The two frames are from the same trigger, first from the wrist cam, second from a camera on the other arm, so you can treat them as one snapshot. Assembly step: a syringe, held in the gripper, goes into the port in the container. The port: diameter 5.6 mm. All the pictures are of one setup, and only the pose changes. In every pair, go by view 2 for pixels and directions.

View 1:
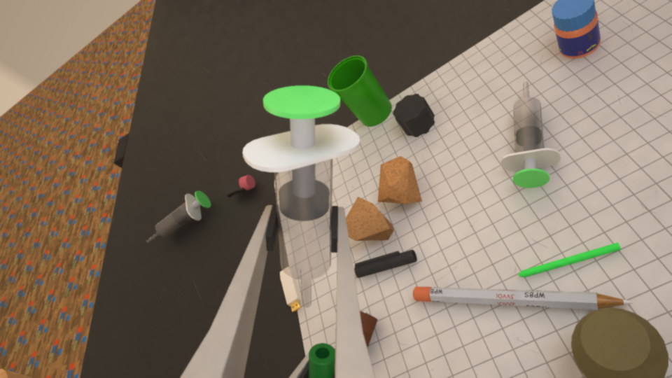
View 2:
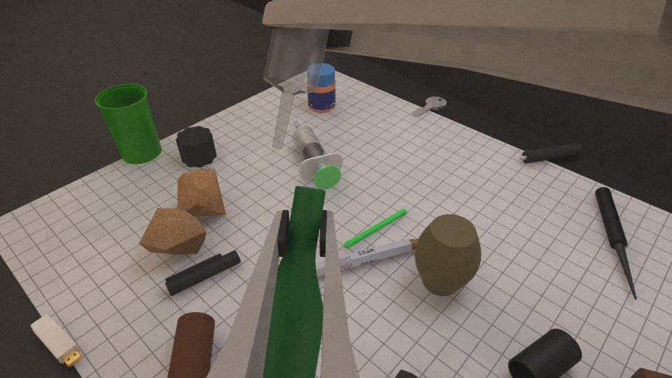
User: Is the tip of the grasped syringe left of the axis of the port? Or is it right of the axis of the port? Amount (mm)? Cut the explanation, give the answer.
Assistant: 13.9 mm left
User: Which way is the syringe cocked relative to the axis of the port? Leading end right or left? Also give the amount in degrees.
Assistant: 2° left
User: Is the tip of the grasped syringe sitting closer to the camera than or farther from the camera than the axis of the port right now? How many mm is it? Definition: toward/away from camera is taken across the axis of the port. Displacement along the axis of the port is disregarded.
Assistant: 7.1 mm farther
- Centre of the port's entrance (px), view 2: (310, 188)
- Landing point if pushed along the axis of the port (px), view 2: (271, 181)

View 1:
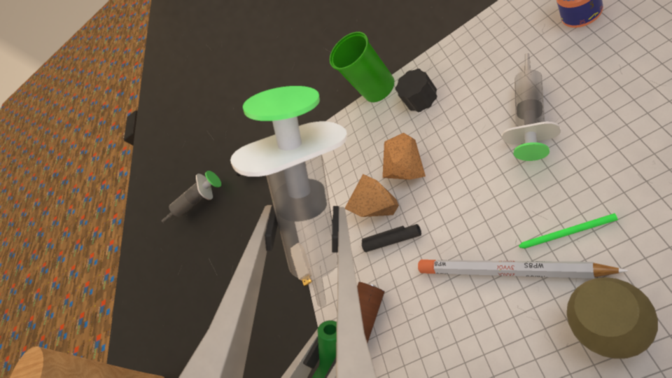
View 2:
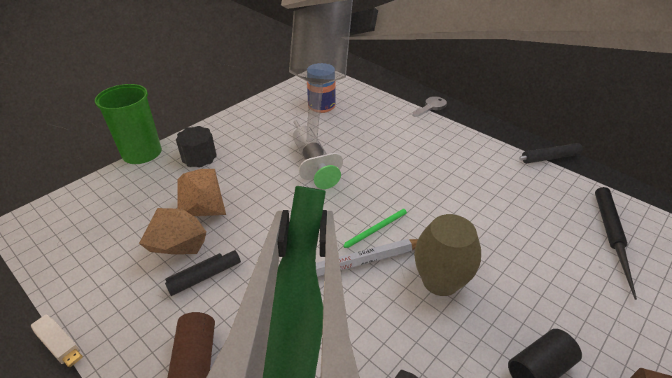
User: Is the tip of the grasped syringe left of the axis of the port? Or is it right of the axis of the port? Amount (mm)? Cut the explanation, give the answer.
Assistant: 2.3 mm left
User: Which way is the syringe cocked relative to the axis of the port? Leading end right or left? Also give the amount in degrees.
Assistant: 4° right
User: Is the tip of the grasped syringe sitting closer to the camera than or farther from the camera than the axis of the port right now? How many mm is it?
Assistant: 1.7 mm closer
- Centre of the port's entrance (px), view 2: (310, 188)
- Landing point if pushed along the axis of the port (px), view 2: (304, 187)

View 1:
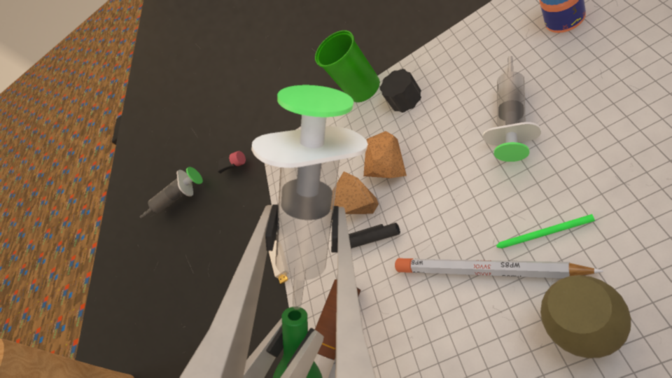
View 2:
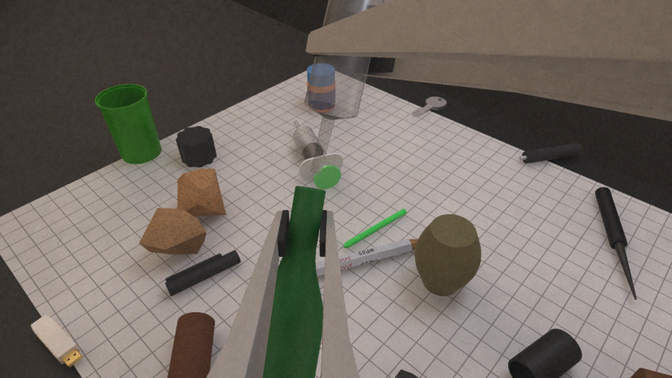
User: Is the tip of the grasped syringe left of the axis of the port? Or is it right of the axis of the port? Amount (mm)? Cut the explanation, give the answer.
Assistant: 0.8 mm right
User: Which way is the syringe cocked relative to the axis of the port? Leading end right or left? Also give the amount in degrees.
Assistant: 4° left
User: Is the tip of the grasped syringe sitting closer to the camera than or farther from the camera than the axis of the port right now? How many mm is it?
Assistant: 0.7 mm farther
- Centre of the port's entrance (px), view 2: (310, 188)
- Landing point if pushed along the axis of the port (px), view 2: (313, 188)
